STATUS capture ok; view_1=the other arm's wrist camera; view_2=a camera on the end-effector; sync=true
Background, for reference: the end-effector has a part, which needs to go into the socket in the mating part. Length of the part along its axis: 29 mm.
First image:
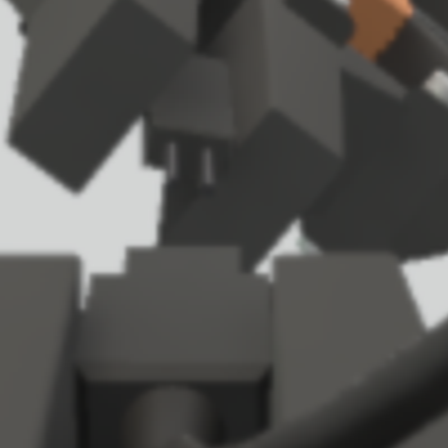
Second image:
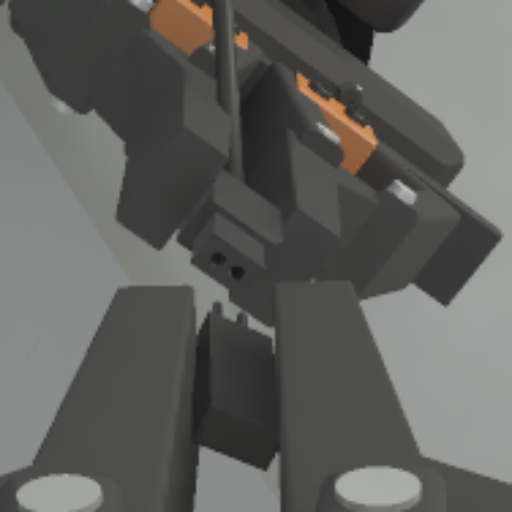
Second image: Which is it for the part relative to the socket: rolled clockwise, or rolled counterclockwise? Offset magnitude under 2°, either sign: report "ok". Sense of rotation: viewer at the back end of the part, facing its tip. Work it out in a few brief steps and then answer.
Across its tip, its midline runs from (212, 304) to (246, 318)
Matched to the socket, that would run from (214, 301) to (244, 321)
So it's rolled about 11° counterclockwise
So: Counterclockwise
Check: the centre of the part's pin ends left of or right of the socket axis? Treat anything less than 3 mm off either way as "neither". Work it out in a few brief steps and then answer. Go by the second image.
Tip at (229, 311), socket at (227, 266)
Gap along the axis ≈ 16.7 mm
Pushed straight in, it lands at (232, 259)
Its miss has a component of 4.6 px right
Scale that way ≈ 9.39 px/mm
Offset = 4.6 / 9.39 = 0.5 mm
So: neither
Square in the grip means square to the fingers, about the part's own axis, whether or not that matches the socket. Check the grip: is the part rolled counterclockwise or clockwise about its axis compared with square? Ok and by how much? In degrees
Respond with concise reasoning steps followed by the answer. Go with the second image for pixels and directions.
Across its tip, its midline runs from (212, 304) to (246, 318)
Square in the fingers, that would run from (211, 312) to (248, 310)
So it's rolled about 27° clockwise
So: 27° clockwise
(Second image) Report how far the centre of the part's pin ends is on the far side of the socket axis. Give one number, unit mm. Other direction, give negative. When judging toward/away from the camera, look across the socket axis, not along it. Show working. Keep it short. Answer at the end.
The second image: tip at (229, 311), socket at (227, 266)
The first image: tip at (189, 186), socket at (183, 279)
Let g be the gap along the axis, d the offset away from the second image's camera, and s the offset to the right in the second image
s ≈ 0.5 mm
In the second image it looks 4.2 mm out along the axis: 0.3 g + 0.95 d - 0.01 s = 4.2
In the first image it looks 6.2 mm out along the axis: 0.32 g - 0.83 d + 0.46 s = 6.2
Solving: g = 16.6 mm, d = -0.8 mm
So: -0.8
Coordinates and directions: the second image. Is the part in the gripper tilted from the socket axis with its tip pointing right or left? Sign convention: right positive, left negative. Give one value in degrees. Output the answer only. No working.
-2
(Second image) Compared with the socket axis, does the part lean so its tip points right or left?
Left
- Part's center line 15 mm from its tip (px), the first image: (186, 123)
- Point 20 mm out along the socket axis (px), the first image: (189, 186)
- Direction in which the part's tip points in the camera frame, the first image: [0.03, 0.26, -0.96]
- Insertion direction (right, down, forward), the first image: [0.00, 0.23, -0.97]
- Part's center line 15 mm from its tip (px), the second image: (234, 369)
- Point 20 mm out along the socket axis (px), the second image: (223, 330)
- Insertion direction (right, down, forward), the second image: [-0.01, -0.23, 0.97]
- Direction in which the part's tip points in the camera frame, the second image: [-0.05, -0.22, 0.97]
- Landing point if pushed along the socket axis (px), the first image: (183, 265)
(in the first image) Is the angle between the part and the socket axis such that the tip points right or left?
Right
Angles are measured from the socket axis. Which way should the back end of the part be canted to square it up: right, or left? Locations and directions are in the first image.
It should be canted right.
